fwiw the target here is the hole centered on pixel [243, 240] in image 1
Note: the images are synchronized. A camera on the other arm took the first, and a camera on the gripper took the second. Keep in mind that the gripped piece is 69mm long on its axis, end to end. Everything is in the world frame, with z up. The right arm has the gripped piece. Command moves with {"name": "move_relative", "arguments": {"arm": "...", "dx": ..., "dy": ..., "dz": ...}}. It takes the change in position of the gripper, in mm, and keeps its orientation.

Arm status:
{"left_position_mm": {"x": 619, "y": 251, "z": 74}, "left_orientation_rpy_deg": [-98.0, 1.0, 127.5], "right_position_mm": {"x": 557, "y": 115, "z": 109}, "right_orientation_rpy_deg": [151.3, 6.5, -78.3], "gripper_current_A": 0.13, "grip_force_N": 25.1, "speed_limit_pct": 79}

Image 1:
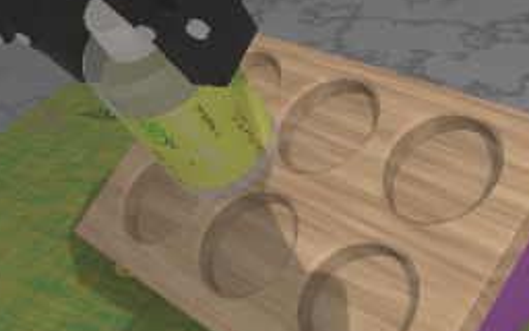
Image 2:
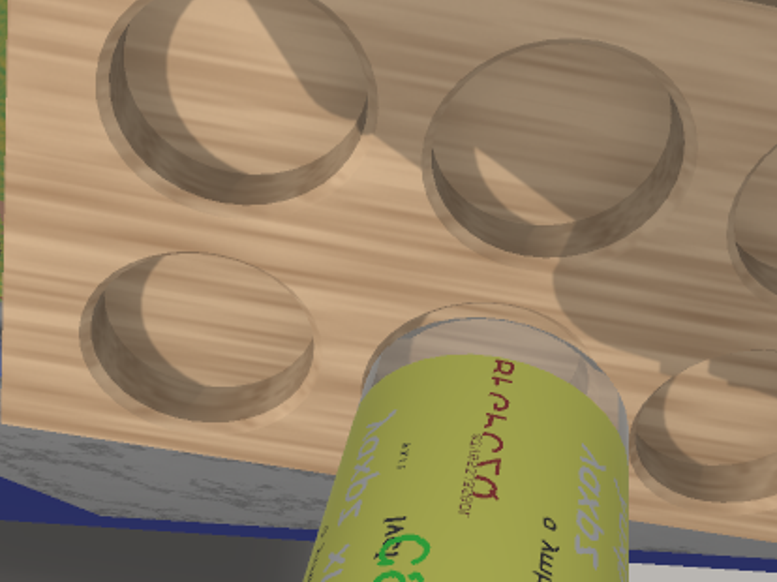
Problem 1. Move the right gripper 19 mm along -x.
{"name": "move_relative", "arguments": {"arm": "right", "dx": -19, "dy": 0, "dz": 0}}
